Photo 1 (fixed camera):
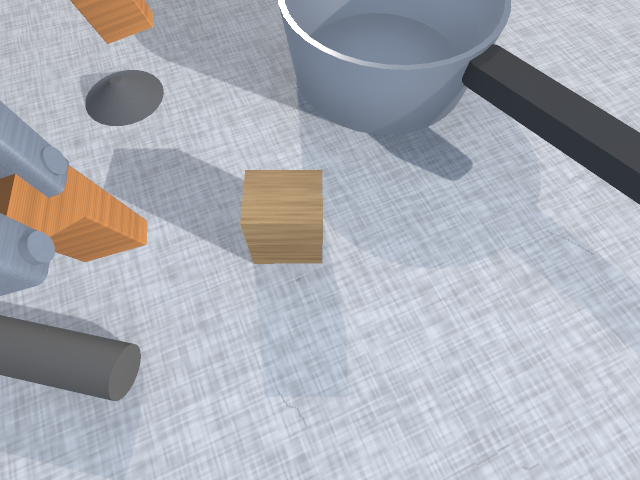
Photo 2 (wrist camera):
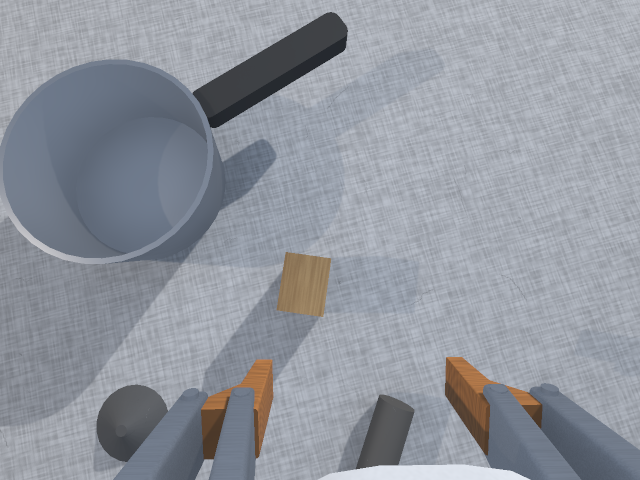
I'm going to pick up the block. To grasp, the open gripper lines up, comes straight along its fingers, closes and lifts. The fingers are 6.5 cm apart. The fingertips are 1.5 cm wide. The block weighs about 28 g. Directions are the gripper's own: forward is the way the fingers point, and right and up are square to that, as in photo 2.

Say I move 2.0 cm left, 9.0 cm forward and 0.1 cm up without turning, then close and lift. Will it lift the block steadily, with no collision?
Yes

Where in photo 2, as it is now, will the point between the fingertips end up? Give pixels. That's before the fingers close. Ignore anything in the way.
(311, 305)

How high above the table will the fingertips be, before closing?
3.7 cm

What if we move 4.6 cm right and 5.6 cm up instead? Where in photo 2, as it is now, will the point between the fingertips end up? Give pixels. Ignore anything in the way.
(487, 227)

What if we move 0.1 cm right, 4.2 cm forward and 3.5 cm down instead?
(351, 401)

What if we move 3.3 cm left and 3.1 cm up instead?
(270, 299)

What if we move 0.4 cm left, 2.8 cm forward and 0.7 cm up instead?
(342, 331)
